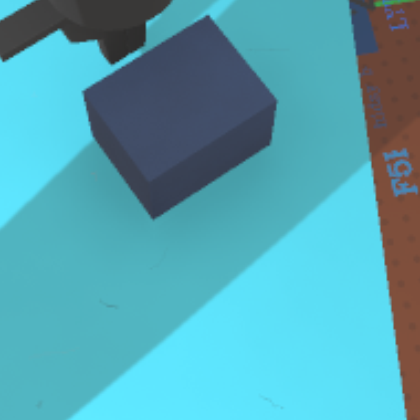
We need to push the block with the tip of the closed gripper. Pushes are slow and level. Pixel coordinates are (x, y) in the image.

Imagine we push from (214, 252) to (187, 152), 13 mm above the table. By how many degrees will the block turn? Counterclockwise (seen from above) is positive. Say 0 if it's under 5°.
0
